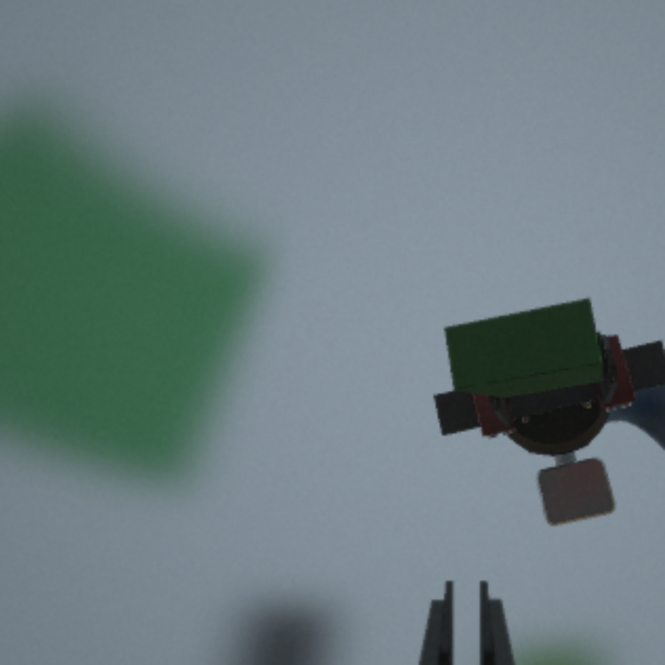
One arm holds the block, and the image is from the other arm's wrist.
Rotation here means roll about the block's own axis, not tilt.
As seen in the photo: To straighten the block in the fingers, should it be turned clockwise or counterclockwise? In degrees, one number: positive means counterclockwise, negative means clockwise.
4
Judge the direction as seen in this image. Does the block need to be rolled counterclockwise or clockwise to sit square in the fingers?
counterclockwise
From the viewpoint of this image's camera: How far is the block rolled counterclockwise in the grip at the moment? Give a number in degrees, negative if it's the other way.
-4
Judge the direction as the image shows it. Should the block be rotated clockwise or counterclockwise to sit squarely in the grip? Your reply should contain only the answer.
counterclockwise
